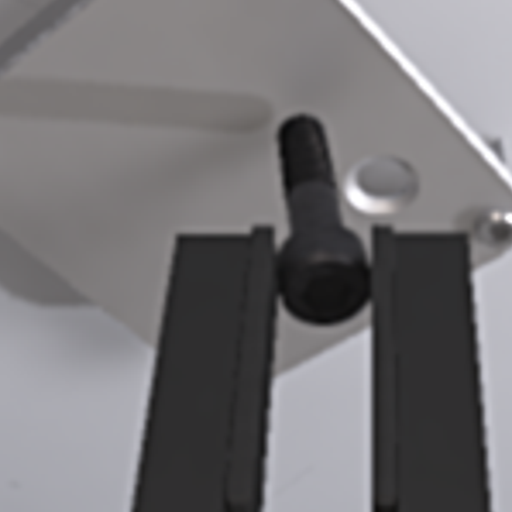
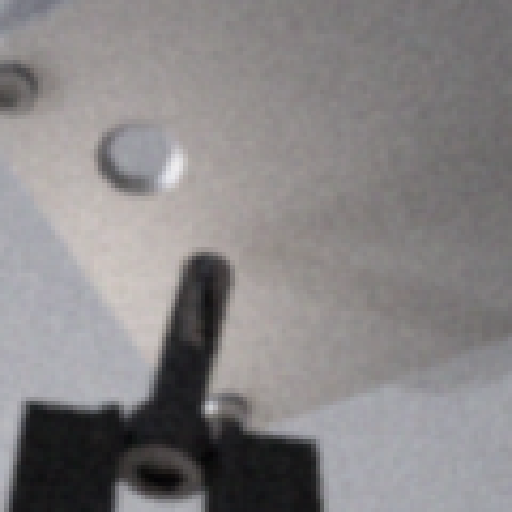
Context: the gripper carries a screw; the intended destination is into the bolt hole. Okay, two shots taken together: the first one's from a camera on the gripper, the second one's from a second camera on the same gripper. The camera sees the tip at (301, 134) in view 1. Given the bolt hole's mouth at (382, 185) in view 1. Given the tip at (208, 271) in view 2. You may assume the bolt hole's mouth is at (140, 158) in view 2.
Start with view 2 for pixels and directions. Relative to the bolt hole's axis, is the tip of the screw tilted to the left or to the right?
right
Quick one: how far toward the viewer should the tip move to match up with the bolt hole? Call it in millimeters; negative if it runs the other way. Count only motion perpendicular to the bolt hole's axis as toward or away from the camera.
12
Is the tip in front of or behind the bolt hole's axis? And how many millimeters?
12 mm behind
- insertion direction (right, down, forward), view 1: [0.00, -0.69, 0.72]
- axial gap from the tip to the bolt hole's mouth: 4 mm
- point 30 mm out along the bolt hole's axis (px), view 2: (124, 323)
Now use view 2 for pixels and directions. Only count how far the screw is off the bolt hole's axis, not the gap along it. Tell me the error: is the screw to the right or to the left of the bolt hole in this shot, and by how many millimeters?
To the right, 8 millimeters
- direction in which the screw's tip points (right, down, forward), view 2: [0.15, -0.74, 0.65]
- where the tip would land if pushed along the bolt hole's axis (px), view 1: (302, 115)
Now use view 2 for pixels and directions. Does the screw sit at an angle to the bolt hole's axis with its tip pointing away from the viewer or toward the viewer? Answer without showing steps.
toward
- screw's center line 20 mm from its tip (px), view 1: (317, 231)
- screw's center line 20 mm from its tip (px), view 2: (178, 396)
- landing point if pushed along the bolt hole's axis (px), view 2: (208, 252)
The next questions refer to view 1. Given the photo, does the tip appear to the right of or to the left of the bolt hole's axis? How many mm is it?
10 mm left
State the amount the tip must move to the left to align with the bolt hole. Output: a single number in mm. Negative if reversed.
-10
